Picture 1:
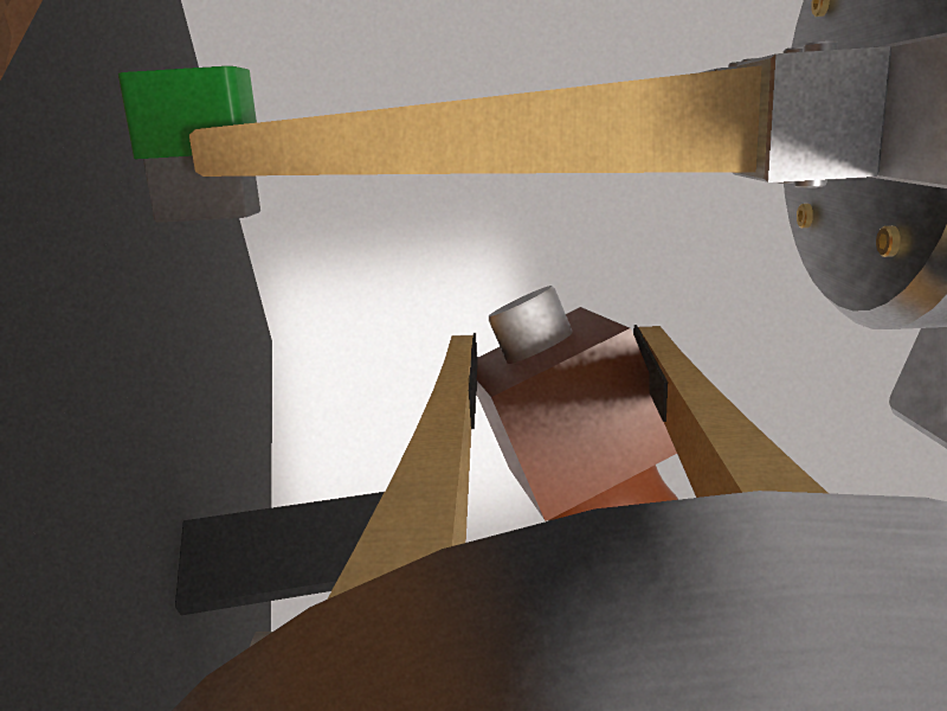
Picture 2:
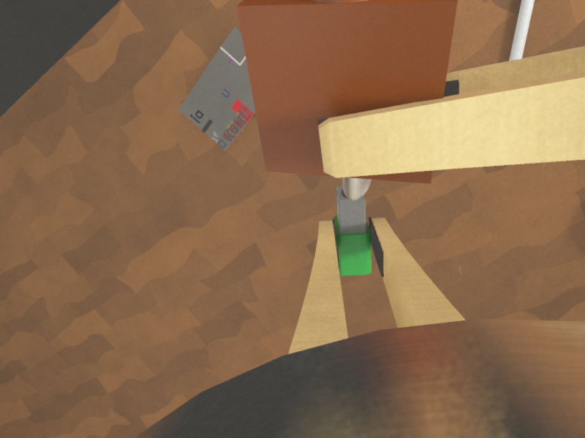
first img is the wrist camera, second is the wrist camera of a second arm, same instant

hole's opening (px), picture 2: (350, 192)
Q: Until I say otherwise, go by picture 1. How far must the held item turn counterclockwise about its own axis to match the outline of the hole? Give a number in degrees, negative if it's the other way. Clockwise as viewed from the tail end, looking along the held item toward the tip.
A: 14
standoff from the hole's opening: 19.4 mm
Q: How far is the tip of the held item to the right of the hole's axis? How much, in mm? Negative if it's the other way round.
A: 57.1
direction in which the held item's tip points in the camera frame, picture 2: [0.09, 0.77, 0.63]
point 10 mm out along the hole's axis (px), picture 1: (217, 270)
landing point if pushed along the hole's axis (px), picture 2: (360, 267)
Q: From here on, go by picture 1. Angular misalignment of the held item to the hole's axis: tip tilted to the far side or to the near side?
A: far side
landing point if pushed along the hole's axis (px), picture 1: (516, 199)
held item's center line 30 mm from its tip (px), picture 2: (358, 25)
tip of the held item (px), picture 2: (357, 179)
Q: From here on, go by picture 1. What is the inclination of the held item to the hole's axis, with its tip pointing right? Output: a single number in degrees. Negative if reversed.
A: -20
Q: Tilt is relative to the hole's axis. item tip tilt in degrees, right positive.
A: -20
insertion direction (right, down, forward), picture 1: [-0.06, -0.95, -0.30]
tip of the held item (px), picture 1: (520, 300)
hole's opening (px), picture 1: (209, 217)
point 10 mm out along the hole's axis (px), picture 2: (349, 163)
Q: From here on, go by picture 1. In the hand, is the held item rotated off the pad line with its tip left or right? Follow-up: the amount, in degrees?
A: left, 20°
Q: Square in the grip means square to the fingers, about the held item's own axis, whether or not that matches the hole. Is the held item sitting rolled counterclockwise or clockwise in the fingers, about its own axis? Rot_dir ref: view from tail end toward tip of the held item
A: clockwise
